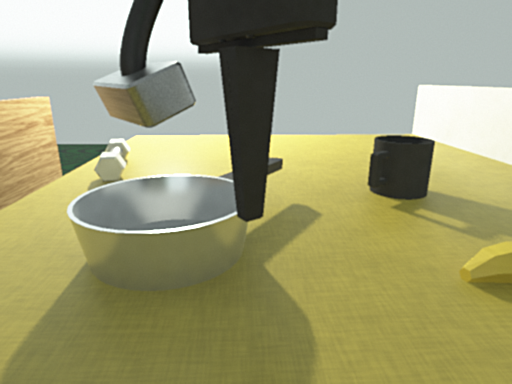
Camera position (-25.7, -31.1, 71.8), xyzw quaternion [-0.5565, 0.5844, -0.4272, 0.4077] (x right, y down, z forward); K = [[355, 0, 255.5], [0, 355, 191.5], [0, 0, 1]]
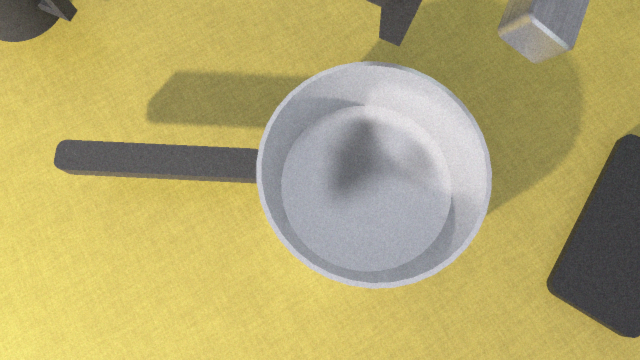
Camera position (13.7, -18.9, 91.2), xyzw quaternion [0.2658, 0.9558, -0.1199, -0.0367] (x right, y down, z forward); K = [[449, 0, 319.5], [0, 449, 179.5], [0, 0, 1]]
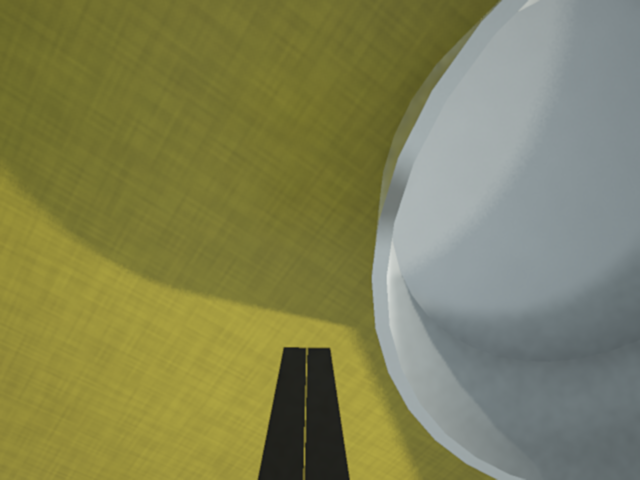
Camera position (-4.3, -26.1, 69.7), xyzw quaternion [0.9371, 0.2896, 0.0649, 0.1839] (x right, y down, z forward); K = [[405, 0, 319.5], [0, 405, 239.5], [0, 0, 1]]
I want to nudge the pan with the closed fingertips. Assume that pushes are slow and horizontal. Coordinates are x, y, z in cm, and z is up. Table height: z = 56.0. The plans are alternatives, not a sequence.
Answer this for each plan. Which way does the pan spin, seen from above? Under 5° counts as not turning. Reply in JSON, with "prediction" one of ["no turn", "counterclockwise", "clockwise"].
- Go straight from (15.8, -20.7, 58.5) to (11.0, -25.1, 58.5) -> {"prediction": "clockwise"}
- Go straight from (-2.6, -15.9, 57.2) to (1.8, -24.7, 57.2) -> {"prediction": "counterclockwise"}
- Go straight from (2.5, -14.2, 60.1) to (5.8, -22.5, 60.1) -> {"prediction": "no turn"}
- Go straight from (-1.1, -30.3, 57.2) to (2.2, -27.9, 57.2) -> {"prediction": "no turn"}
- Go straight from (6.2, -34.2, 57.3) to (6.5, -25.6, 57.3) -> {"prediction": "no turn"}
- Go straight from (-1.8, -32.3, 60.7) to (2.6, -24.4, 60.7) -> {"prediction": "clockwise"}
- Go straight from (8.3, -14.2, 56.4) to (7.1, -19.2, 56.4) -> {"prediction": "no turn"}
